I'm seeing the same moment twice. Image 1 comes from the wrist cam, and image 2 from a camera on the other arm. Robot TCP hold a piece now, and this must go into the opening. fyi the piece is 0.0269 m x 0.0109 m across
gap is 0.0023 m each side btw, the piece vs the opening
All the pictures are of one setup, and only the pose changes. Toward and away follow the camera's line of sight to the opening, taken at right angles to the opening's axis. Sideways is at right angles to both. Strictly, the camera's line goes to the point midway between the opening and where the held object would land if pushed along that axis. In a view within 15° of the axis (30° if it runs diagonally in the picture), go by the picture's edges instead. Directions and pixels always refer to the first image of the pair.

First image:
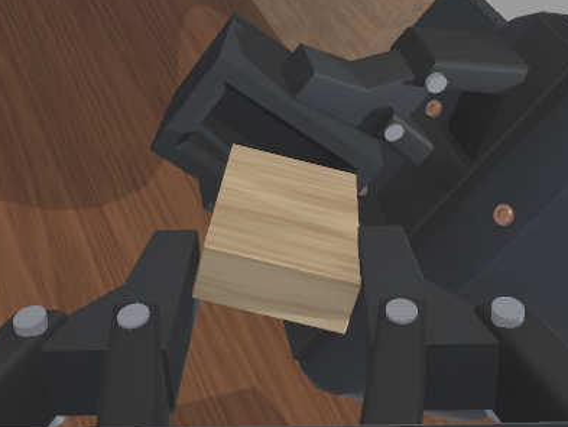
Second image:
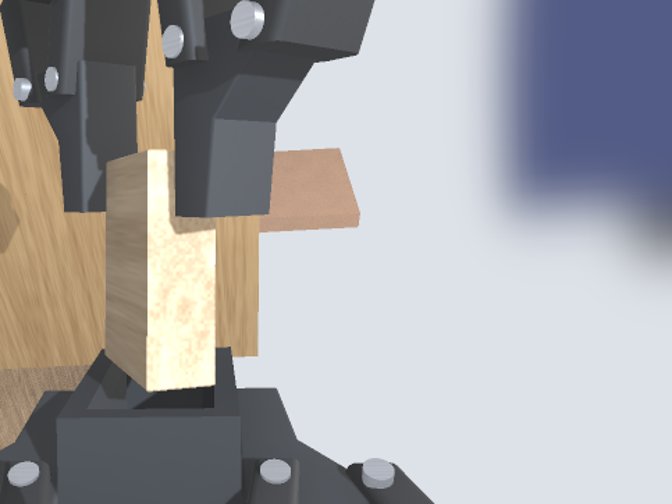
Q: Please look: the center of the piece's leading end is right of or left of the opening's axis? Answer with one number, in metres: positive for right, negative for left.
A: 0.005

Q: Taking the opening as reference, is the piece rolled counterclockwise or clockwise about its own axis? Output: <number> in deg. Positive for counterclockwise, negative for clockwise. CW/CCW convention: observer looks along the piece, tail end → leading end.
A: 22

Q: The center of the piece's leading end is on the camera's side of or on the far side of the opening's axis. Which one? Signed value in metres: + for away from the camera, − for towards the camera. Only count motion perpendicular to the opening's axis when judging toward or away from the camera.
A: 0.003

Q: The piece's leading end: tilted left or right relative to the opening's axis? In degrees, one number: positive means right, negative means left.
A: 1

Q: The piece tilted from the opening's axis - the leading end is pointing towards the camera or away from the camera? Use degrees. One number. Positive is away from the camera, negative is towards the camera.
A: 2

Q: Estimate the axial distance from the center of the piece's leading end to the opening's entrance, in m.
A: 0.003 m

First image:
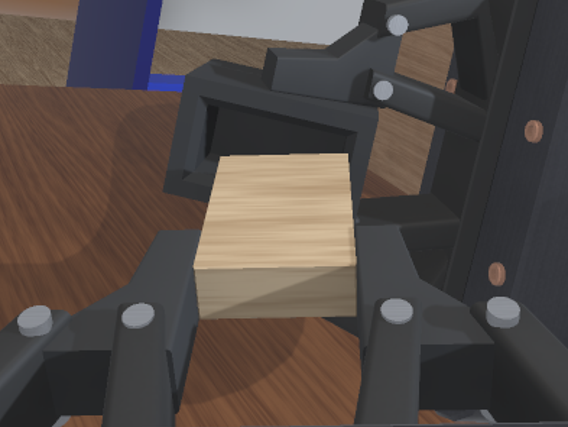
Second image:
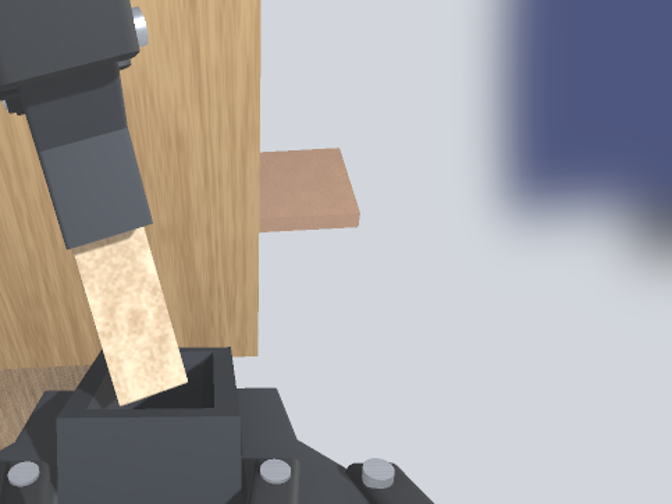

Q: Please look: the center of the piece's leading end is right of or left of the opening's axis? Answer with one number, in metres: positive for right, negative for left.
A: 0.005

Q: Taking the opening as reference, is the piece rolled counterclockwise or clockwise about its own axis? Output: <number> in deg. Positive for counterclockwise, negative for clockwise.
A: 13

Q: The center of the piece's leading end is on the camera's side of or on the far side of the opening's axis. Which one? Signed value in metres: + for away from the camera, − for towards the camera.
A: 0.001

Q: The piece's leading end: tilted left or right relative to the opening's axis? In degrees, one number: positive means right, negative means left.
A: -10

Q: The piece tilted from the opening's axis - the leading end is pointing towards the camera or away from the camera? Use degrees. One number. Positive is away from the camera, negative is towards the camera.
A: -12

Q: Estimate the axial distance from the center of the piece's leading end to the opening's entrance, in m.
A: 0.003 m

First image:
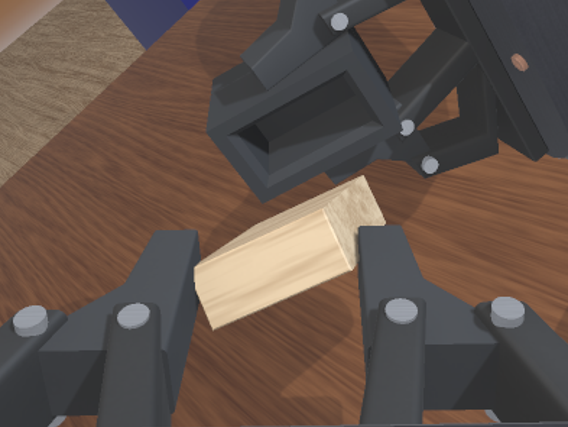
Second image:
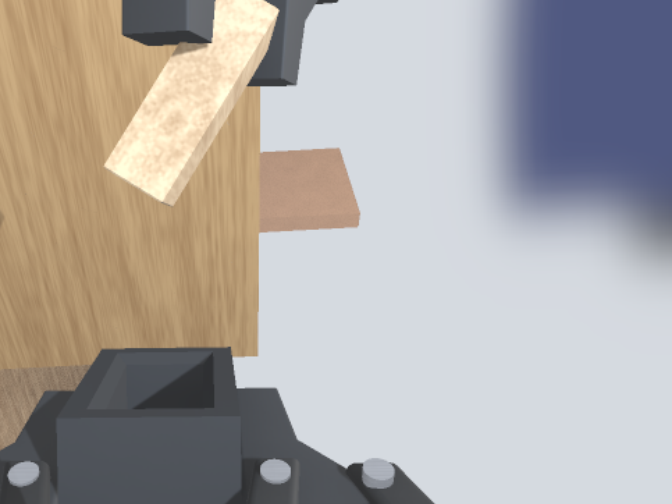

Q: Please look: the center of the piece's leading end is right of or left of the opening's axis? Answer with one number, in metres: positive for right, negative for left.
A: 0.001

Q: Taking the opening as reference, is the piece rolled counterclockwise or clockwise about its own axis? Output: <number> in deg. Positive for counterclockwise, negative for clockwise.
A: -1

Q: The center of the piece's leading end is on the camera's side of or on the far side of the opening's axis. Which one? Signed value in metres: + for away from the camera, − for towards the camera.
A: 0.002

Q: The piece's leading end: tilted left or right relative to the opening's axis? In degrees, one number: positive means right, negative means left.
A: 16

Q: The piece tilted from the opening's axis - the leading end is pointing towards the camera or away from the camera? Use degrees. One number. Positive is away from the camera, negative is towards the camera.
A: 29

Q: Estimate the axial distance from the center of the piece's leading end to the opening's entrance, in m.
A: 0.033 m
